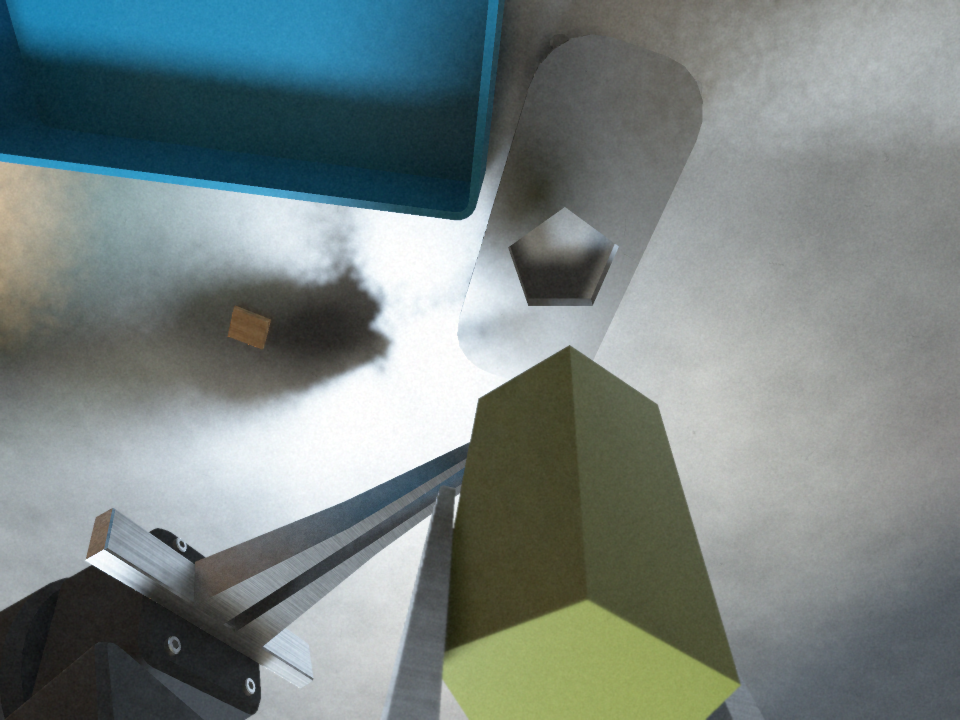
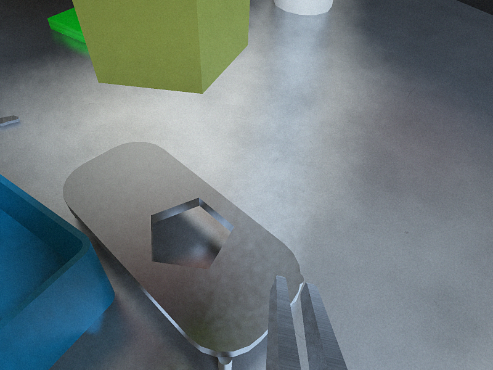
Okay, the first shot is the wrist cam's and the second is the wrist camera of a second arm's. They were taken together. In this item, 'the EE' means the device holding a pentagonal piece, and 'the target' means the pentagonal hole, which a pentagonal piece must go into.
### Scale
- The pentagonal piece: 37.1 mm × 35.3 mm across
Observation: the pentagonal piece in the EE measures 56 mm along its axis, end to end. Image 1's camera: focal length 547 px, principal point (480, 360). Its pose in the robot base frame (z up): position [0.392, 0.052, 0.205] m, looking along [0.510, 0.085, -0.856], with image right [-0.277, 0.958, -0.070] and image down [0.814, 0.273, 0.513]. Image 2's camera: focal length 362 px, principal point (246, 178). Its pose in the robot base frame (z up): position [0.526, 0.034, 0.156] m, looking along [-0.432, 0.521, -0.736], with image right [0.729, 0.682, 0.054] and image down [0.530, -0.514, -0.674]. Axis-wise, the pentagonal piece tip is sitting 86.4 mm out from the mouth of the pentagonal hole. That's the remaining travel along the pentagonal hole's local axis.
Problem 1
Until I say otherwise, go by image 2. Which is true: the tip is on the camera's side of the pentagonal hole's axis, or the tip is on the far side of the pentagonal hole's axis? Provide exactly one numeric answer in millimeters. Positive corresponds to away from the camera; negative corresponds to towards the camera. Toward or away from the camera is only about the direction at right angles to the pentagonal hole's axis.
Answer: -5.4
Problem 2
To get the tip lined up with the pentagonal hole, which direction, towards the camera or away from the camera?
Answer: Away
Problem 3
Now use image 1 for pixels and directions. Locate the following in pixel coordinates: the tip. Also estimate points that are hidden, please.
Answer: (565, 424)
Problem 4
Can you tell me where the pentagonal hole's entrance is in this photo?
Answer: (562, 263)
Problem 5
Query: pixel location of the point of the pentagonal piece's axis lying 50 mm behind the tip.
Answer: (574, 648)
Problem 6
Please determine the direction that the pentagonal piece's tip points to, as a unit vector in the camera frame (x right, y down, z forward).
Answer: [0.11, -0.51, 0.85]
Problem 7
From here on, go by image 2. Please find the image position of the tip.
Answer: (169, 50)
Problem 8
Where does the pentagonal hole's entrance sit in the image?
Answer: (189, 232)
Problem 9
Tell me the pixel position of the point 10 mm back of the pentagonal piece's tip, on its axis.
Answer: (163, 8)
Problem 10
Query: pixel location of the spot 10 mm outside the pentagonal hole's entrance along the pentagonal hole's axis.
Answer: (187, 218)
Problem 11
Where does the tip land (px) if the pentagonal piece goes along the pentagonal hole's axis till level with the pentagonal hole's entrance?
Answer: (190, 243)
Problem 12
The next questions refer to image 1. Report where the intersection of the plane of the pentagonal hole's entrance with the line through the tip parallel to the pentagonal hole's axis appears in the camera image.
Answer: (549, 272)
